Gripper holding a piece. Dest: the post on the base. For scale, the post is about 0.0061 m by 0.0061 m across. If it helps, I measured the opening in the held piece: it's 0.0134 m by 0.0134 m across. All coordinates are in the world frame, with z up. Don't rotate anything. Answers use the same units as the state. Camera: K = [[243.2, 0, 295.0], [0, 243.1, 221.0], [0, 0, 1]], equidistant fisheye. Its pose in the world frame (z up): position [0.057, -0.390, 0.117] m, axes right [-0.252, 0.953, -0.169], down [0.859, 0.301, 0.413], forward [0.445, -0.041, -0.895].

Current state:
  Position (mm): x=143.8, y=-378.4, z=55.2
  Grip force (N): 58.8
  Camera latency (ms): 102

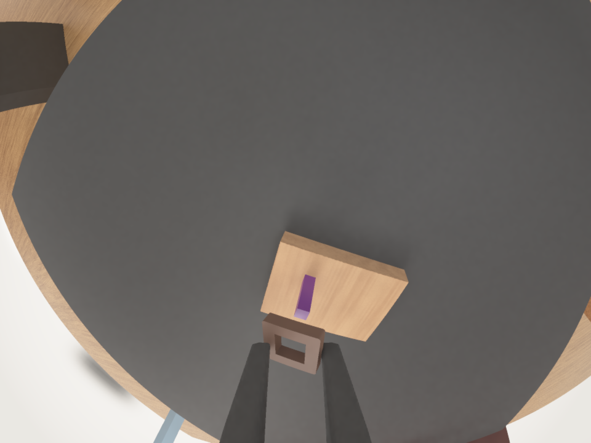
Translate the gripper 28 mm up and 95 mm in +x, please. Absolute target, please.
x=238.8, y=-378.4, z=83.2
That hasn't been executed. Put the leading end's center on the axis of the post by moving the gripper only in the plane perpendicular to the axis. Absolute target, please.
x=142.5, y=-378.4, z=55.2
